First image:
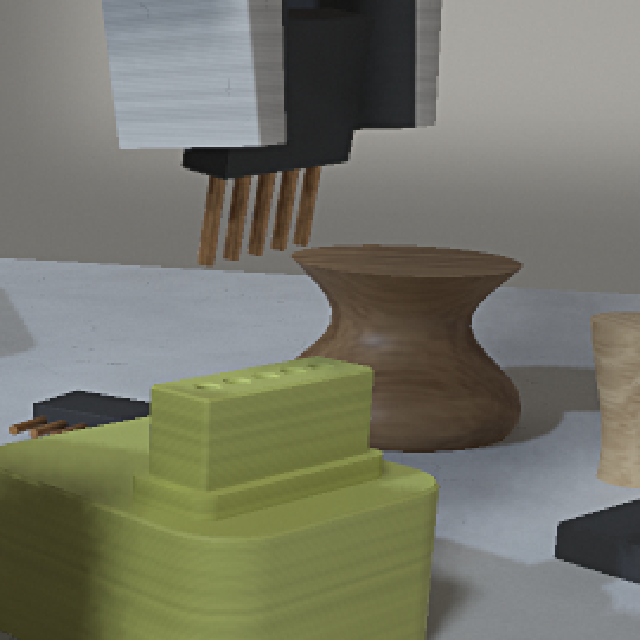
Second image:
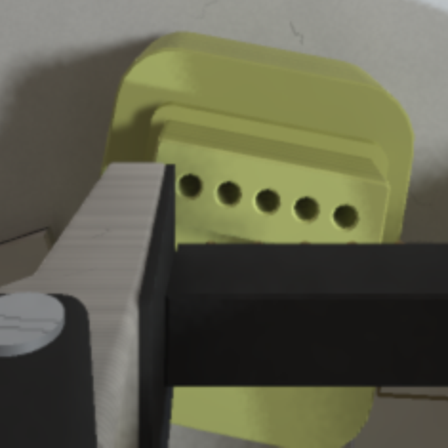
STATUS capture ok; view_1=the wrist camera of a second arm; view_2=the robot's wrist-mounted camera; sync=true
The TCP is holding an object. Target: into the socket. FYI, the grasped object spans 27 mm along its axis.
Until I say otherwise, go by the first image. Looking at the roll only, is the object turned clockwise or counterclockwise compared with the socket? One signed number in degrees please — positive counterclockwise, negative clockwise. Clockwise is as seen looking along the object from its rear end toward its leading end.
+10.6
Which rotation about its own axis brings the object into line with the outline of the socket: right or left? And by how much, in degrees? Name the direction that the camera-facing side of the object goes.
Left, 10.6 degrees
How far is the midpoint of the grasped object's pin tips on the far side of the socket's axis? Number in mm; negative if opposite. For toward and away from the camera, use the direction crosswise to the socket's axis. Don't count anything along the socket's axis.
-3
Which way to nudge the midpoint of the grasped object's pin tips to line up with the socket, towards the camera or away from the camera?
Away
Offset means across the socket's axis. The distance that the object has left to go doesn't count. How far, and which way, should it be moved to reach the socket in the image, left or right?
2 mm right
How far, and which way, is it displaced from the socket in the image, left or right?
2 mm left
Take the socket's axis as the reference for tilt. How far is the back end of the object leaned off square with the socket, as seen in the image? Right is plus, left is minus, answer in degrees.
6.6°
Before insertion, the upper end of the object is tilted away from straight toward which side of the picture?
Right
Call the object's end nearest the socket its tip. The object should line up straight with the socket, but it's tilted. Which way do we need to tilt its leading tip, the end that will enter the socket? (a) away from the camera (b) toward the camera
b
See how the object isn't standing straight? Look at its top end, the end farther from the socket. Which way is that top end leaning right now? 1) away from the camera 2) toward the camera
2
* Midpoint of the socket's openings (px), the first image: (265, 375)
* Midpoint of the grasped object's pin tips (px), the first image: (254, 253)
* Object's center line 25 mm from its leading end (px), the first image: (289, 33)
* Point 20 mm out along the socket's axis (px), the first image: (273, 212)
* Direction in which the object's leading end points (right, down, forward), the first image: [-0.13, 0.87, 0.48]
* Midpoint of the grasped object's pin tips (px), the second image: (305, 250)
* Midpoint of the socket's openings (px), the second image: (266, 201)
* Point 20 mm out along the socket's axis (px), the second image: (274, 267)
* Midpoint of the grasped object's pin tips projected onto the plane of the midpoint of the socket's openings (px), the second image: (294, 202)
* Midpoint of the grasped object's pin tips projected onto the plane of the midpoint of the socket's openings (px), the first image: (249, 380)
